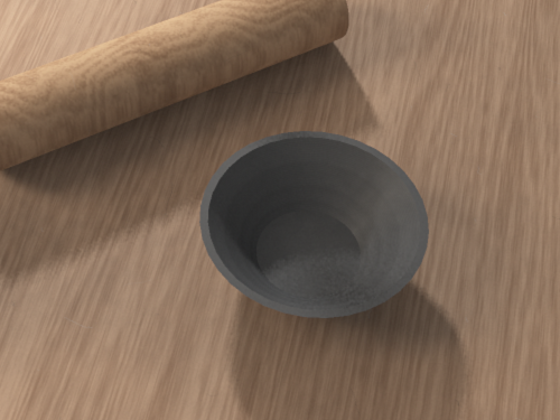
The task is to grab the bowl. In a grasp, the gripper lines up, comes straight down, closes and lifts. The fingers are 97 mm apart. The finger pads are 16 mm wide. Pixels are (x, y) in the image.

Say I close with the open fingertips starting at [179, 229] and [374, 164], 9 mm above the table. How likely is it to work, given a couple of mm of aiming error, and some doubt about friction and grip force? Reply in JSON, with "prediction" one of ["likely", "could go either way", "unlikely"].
{"prediction": "could go either way"}
